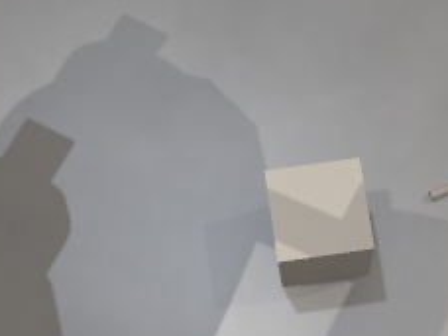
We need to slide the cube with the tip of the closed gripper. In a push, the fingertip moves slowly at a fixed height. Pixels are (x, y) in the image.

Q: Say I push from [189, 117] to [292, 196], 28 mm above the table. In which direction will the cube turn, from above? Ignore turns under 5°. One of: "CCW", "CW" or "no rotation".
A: no rotation
